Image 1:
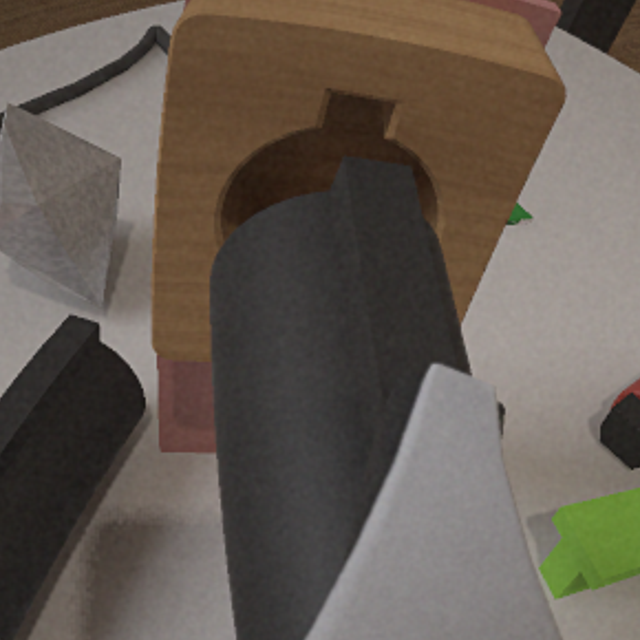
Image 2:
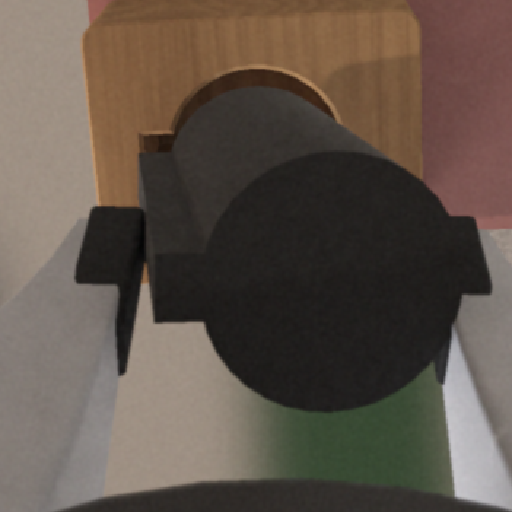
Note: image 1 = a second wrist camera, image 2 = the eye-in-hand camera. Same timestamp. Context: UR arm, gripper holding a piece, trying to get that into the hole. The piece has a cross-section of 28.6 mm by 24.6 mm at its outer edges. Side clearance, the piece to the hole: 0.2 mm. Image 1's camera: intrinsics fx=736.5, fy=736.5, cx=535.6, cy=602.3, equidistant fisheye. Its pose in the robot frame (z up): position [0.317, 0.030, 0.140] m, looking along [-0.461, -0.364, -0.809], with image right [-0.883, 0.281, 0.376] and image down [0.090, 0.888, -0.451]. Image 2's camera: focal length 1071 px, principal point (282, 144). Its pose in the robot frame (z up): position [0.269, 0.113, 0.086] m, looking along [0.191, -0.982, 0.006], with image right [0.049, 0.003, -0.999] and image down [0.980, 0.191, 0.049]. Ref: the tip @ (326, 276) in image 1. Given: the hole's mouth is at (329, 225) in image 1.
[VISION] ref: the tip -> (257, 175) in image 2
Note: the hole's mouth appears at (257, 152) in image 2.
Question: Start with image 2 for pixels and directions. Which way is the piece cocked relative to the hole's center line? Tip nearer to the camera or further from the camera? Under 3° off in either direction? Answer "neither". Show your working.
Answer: Tip at (257, 175)
50 mm back along its center line: (330, 278)
If it were straight, that would be at (249, 350)
The difference has a component of 70.0 px nearer to the camera
At about 9.77 px/mm, that's 70.0 / 9.77 = 7.2 mm
Its back end leans asin(7.2 / 50) = 8° that way, so its tip points further from the camera
=> further
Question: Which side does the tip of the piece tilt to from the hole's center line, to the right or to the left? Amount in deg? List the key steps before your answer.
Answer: Tip at (257, 175)
50 mm back along its center line: (330, 278)
If it were straight, that would be at (249, 350)
The difference has a component of 76.9 px to the right
At about 10.76 px/mm, that's 76.9 / 10.76 = 7.1 mm
Its back end leans asin(7.1 / 50) = 8° that way, so its tip points to the left
=> left, 8°
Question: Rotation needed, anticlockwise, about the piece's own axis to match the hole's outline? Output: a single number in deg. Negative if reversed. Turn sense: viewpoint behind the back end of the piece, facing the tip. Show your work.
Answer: Across its tip, its midline runs from (152, 175) to (358, 174)
Matched to the hole, that would run from (153, 184) to (357, 165)
So it's rolled about 5° clockwise
=> 5
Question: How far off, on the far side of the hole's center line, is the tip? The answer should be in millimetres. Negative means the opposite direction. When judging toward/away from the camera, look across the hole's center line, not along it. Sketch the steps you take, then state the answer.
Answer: Image 2: tip at (257, 175), hole at (257, 152)
Image 1: tip at (326, 276), hole at (329, 225)
Let g be the gap along the axis, d the offset away from image 2's camera, and s the offset to the right in image 2
s ≈ 0.1 mm
In image 2 it looks 3.0 mm out along the axis: 0.31 g + 0.95 d = 3.0
In image 1 it looks 5.4 mm out along the axis: 0.57 g - 0.23 d + 0.79 s = 5.4
Solving: g = 9.4 mm, d = 0.1 mm
=> 0.1
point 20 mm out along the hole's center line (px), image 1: (328, 343)
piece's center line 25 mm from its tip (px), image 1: (357, 486)
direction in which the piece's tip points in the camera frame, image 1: [-0.23, -0.95, 0.23]
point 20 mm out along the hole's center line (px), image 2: (254, 200)
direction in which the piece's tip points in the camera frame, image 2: [-0.16, -0.16, 0.97]
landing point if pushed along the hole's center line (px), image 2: (257, 153)
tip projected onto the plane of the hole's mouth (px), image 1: (327, 226)
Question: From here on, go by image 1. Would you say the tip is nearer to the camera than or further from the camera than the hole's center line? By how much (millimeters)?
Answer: further, 0.1 mm
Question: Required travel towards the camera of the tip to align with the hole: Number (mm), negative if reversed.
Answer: 0.1
